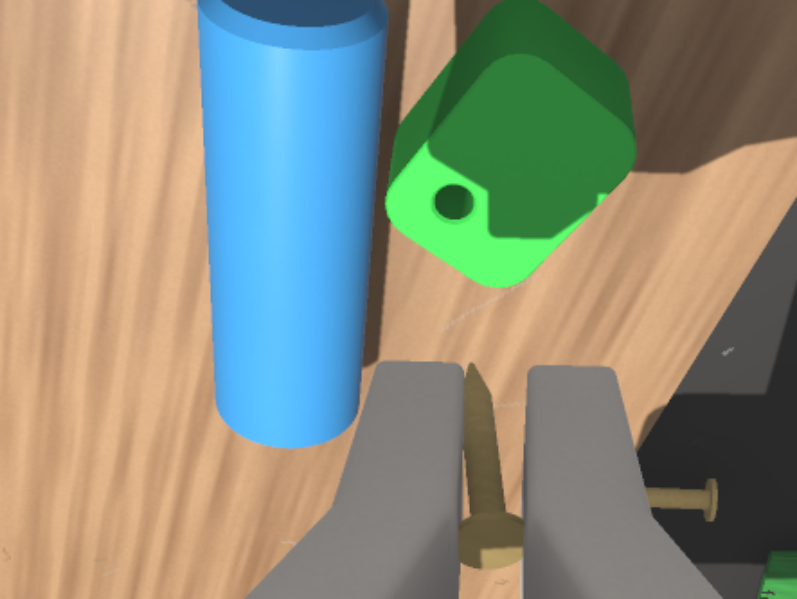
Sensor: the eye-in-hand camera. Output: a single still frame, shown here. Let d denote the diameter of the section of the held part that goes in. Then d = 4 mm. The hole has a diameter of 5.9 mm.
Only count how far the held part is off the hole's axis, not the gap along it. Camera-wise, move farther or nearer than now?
Farther

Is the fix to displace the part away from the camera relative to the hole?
Yes

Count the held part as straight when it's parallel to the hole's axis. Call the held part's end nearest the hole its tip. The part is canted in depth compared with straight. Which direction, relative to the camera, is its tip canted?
Toward the camera

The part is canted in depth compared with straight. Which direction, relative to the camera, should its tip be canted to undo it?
Away from the camera

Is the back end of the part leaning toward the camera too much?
No

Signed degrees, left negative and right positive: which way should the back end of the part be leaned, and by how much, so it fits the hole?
-6°

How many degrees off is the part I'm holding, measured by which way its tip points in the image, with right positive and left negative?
-6°

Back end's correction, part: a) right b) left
b

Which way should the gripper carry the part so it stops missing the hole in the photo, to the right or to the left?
It should carry it to the left.

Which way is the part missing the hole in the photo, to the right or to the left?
It's missing it to the right.
